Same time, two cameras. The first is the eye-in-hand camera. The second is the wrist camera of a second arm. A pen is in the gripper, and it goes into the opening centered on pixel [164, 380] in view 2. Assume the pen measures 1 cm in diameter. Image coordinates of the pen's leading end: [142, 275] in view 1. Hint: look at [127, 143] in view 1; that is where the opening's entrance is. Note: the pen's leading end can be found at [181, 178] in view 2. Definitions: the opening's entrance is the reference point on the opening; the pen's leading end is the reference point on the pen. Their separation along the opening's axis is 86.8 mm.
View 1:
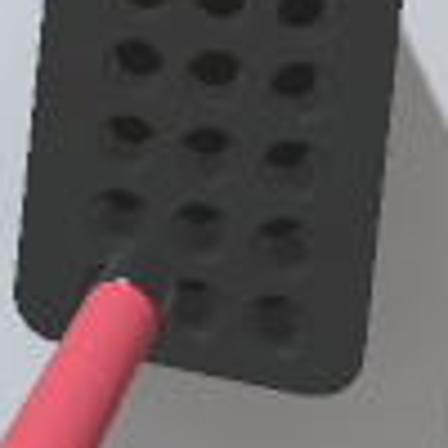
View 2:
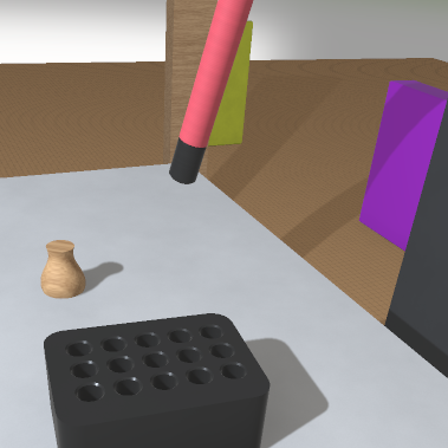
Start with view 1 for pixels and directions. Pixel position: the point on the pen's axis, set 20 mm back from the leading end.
[111, 331]
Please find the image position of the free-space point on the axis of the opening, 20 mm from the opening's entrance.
[124, 159]
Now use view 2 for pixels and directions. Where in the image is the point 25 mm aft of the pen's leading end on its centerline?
[202, 110]
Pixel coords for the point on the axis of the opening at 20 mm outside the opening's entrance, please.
[165, 342]
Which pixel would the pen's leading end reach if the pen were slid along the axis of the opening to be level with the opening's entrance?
[174, 371]
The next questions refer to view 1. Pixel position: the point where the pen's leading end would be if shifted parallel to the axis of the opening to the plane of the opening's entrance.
[152, 175]
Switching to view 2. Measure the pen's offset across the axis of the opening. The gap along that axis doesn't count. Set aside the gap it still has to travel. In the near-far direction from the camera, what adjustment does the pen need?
Move it nearer the camera.
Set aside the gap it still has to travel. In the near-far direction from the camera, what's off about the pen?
It's too far from the camera.
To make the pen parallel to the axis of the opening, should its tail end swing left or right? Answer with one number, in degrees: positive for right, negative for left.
-14
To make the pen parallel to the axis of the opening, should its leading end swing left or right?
Right
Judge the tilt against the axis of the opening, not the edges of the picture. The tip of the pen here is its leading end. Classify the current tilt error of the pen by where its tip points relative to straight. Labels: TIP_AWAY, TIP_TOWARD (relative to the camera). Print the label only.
TIP_AWAY
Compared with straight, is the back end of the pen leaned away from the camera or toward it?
Toward the camera
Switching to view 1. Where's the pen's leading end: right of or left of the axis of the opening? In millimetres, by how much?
4.8 mm right
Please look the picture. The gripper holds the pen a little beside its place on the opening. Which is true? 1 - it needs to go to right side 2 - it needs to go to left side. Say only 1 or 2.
2
